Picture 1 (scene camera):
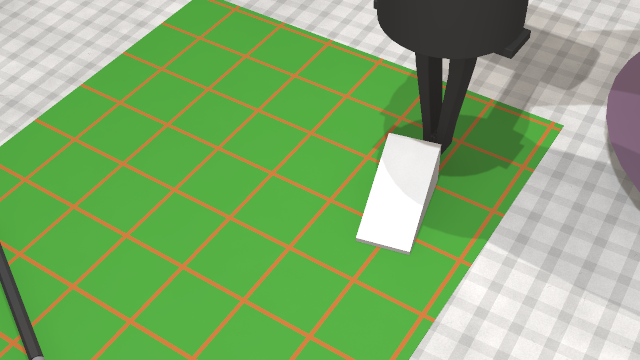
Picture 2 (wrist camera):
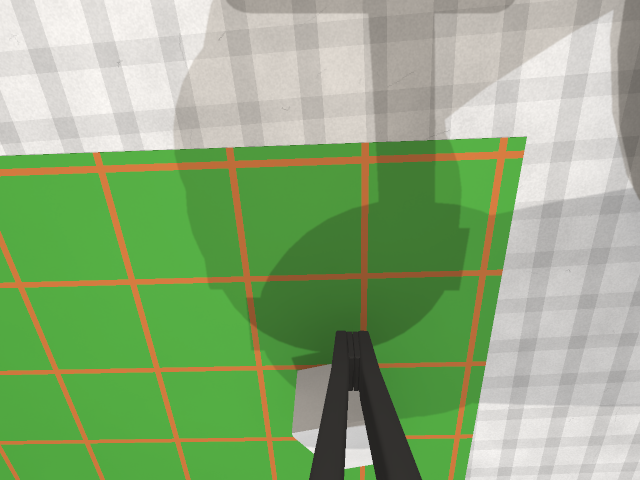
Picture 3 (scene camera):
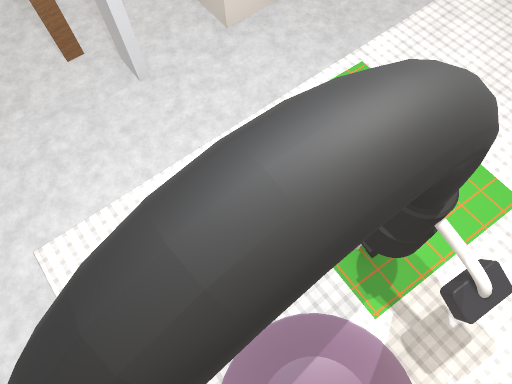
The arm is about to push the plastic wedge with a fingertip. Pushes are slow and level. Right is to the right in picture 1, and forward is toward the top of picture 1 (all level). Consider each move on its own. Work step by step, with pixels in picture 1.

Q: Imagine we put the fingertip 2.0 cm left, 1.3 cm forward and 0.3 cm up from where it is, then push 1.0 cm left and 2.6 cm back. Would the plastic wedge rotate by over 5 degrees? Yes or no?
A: Center of mass: (402, 187)
Path: (405, 130) to (393, 157)
Looking along the push, its line passes 1.2 cm right of the center of mass.
Pushing on the right turns it counterclockwise.
Answer: Yes

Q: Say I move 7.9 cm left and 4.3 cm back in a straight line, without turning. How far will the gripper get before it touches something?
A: Path of the gripper's tip: (437, 146) to (318, 196)
Height above the table: 1.3 cm to 1.3 cm
After 1.2 cm, a finger hits the plastic wedge at (428, 142).
Answer: About 1.2 cm

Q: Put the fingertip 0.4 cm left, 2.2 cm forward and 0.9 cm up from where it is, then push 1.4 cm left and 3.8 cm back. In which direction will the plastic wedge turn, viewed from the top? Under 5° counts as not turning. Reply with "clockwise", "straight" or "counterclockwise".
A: Center of mass: (402, 187)
Path: (428, 113) to (412, 153)
The line of the push goes through the center of mass.
That leaves almost no lever to turn it.
Answer: straight

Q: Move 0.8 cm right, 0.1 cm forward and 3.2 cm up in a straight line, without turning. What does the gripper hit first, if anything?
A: Path of the gripper's tip: (437, 146) to (454, 108)
Height above the table: 1.3 cm to 4.5 cm
Nothing is in the way.
Answer: Nothing
